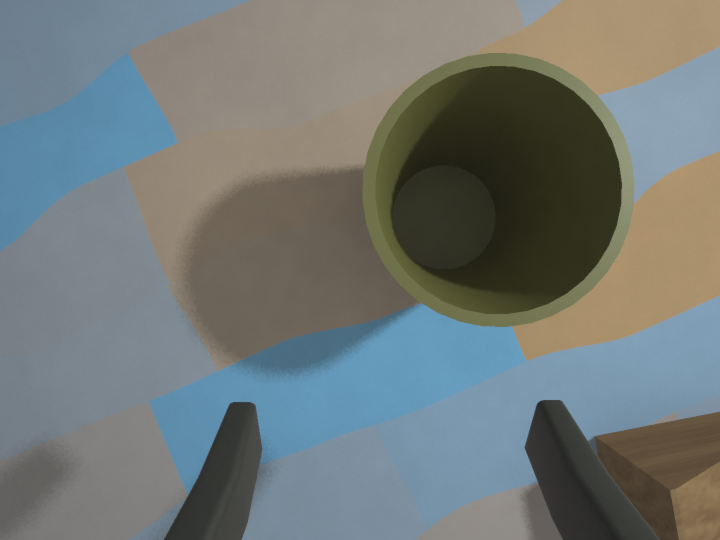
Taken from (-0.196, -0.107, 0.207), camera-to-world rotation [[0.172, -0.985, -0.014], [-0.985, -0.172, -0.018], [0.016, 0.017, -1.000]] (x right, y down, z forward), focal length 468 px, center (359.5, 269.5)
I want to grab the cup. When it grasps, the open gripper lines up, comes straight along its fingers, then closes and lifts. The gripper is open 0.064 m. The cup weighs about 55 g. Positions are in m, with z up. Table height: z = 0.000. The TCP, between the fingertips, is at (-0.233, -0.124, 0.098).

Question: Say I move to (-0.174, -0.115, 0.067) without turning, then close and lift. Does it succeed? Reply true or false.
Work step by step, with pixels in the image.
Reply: Open fingertips: (282, 192) and (496, 192)
Their height above the table: 0.067 m
Way in: clear.
The fingers overlap it by 0.021 m from their tips.
Width at the pads: 0.006 m
Once gripped, the pads press on it about 5° from head-on.
Weight: about 55 g
Center of mass: (462, 208)
The pads can hold that.
Answer: true

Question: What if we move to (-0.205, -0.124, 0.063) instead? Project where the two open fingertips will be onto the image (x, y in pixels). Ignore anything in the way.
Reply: (297, 299) and (503, 299)

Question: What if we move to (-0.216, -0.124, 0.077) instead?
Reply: (284, 340) and (512, 339)

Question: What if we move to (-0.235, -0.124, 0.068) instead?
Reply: (277, 400) and (491, 399)

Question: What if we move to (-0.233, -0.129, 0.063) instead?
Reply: (299, 391) and (505, 390)

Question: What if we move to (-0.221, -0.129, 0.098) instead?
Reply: (289, 383) and (560, 381)

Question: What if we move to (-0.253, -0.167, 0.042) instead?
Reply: (400, 447) and (579, 446)

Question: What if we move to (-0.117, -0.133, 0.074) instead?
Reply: (376, 3) and (600, 4)

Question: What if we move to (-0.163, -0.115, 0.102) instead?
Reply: (271, 123) and (556, 123)
